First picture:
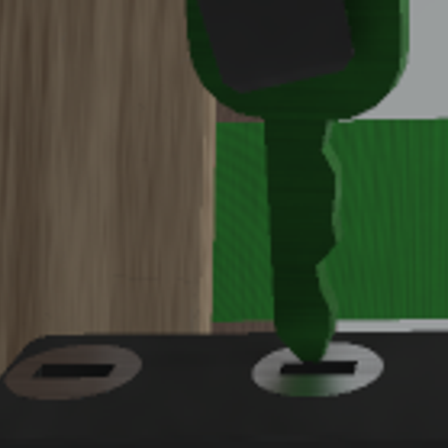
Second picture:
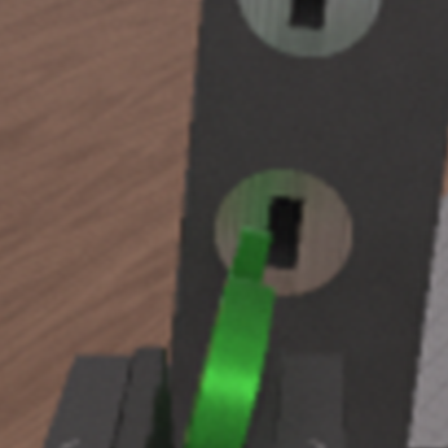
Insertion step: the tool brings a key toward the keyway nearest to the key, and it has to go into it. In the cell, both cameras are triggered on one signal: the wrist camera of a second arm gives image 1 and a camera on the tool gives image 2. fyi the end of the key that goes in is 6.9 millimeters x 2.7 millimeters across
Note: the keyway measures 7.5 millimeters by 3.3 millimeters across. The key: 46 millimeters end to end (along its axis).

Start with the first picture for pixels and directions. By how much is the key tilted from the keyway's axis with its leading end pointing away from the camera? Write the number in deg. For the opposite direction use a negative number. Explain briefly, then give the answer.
Leading end at [313, 356]
20 mm back along its center line: [304, 167]
If it were straight, that would be at [304, 167]
The difference has a component of 0.0 px towards the camera
At about 2.8 px/mm, that's 0.0 / 2.8 = 0.0 mm
Its back end leans asin(0.0 / 20) = 0° that way
Final answer: 0
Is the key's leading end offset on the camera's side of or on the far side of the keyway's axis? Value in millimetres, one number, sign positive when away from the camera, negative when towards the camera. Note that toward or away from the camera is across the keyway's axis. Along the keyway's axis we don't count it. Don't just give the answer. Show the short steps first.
The first picture: leading end at [313, 356], keyway at [318, 368]
The second picture: leading end at [253, 238], keyway at [283, 232]
Let g be the gap along the axis, d the offset away from the first picture's camera, and s the offset to the right in the first picture
s ≈ -0.4 mm
In the first picture it looks 1.3 mm out along the axis: 0.91 g + 0.41 d = 1.3
In the second picture it looks -2.7 mm across the axis (right is positive): -0.98 d - 0.2 s = -2.7
Solving: g = 0.2 mm, d = 2.8 mm
Final answer: 2.8
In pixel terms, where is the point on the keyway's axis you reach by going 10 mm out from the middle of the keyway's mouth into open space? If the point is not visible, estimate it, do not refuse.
[314, 274]
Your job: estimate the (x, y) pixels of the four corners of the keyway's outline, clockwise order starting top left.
[283, 362], [357, 361], [354, 375], [278, 376]
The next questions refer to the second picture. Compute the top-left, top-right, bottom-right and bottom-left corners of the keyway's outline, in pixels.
[270, 194], [304, 198], [296, 270], [262, 266]
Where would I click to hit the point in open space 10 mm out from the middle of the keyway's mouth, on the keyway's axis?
[275, 277]
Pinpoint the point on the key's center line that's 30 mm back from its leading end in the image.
[221, 392]
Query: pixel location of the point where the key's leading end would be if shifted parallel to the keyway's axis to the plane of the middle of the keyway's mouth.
[253, 237]
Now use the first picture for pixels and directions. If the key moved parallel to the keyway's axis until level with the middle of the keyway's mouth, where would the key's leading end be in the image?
[313, 357]
